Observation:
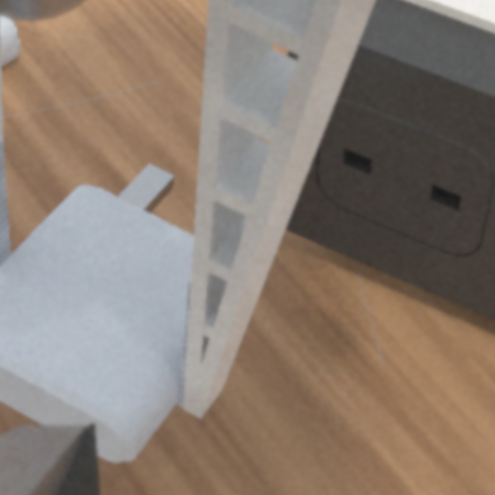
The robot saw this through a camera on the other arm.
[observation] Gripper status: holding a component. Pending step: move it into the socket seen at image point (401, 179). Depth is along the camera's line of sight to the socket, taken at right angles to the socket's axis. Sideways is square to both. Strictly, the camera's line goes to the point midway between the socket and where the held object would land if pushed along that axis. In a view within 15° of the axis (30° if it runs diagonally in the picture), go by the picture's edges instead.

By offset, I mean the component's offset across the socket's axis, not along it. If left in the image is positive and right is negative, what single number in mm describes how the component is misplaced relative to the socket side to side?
+30.9 mm
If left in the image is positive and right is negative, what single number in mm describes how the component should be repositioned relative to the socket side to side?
-30.9 mm
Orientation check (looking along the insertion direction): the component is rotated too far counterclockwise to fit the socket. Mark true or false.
False
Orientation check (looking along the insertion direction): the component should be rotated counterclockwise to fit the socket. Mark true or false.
True
